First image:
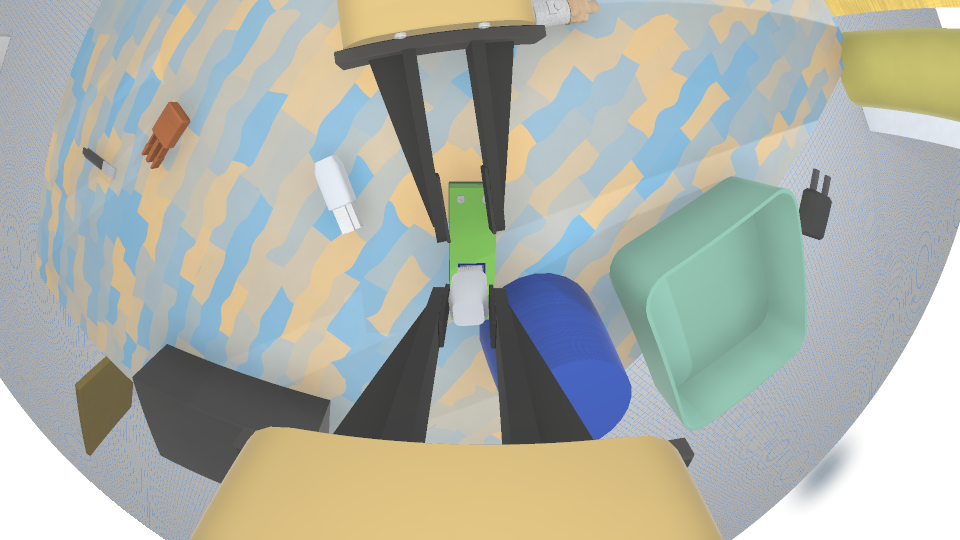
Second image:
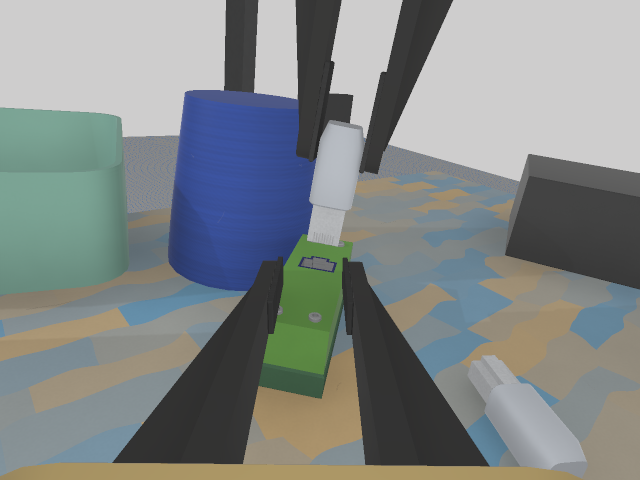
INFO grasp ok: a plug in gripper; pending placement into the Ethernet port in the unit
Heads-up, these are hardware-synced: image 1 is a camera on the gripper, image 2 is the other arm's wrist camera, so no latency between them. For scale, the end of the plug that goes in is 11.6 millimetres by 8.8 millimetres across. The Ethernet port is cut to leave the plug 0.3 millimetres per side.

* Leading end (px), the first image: (470, 272)
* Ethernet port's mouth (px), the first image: (471, 271)
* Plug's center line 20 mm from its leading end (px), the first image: (469, 289)
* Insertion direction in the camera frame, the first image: [-0.08, -0.35, 0.93]
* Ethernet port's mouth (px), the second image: (317, 264)
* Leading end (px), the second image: (322, 240)
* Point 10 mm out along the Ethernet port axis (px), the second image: (320, 241)
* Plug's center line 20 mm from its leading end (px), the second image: (332, 189)
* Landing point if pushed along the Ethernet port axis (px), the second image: (319, 269)
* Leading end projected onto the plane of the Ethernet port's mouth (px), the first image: (469, 264)
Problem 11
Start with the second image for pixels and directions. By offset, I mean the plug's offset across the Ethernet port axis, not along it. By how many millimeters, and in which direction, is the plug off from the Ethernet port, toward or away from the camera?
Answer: 4.2 mm toward the camera
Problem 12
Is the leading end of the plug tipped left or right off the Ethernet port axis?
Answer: Left
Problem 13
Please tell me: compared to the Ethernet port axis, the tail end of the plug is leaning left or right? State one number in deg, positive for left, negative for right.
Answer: -4
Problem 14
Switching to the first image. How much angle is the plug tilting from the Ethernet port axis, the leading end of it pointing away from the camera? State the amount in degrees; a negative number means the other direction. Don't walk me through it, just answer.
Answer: +1
